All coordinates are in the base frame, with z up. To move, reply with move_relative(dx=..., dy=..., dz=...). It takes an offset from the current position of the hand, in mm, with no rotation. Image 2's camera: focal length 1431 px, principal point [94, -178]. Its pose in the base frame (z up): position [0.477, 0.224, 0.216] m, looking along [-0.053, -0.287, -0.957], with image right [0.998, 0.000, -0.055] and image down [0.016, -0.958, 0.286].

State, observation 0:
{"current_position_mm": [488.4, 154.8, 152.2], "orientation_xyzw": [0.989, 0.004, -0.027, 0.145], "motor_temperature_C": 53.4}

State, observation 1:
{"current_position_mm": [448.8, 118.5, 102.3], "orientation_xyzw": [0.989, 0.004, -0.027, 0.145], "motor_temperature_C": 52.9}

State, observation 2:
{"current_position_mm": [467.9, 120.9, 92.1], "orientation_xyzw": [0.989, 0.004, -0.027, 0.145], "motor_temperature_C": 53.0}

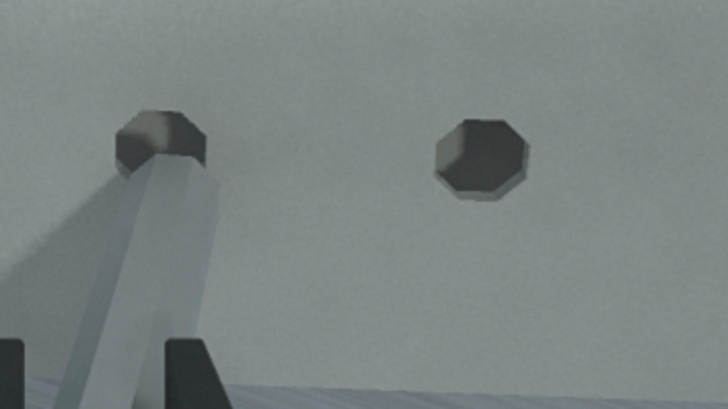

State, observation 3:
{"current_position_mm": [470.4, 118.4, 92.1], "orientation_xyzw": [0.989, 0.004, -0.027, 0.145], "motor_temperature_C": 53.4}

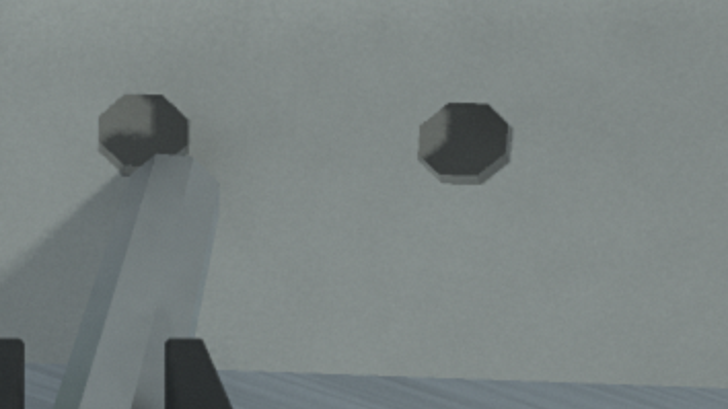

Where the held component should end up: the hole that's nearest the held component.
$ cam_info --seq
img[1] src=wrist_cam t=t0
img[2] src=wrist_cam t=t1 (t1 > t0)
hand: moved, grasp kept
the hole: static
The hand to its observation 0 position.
move_relative(dx=18.0, dy=36.4, dz=60.1)
